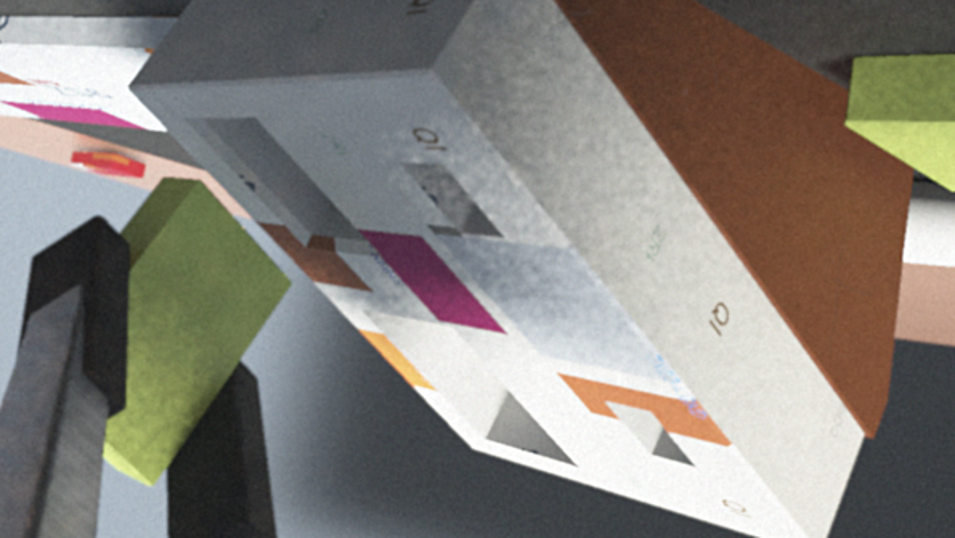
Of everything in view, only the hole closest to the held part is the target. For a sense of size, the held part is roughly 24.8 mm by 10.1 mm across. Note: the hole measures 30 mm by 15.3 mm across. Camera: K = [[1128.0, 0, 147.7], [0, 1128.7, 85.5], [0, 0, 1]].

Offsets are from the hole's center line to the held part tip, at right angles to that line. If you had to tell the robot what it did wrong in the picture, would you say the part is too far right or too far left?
I'd say it's too far left.

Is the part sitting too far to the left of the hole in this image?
Yes

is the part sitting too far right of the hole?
no

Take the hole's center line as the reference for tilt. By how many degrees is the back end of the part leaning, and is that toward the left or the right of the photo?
2°, toward the left.

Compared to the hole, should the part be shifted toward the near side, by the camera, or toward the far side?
Toward the near side, 5.0 mm.
